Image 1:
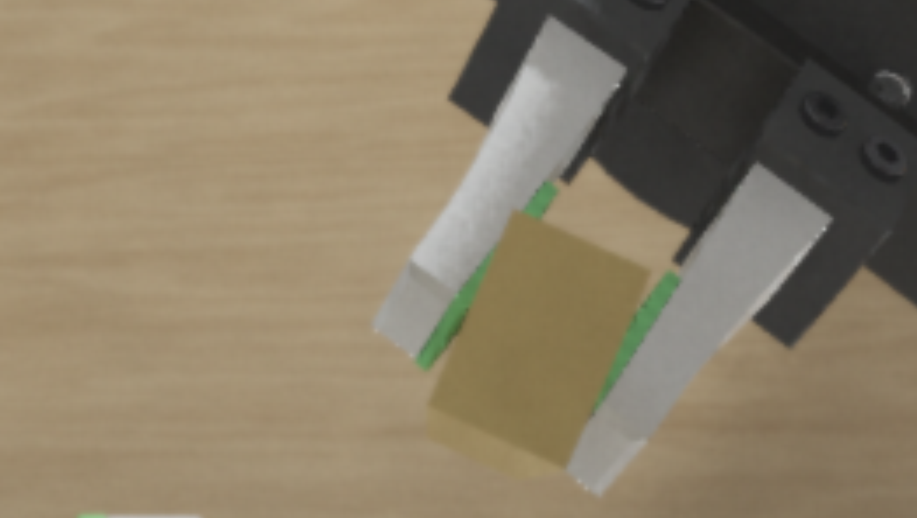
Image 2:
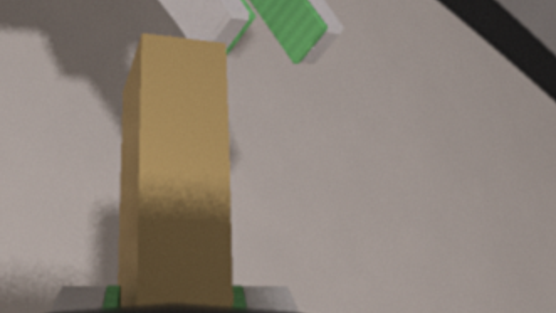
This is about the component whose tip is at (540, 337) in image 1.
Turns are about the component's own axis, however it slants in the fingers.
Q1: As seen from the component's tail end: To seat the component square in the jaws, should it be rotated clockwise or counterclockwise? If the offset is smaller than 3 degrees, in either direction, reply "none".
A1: Counterclockwise
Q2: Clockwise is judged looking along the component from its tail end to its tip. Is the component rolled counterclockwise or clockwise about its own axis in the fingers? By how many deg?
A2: Clockwise, 12 degrees
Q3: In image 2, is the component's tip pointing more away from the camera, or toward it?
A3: Away
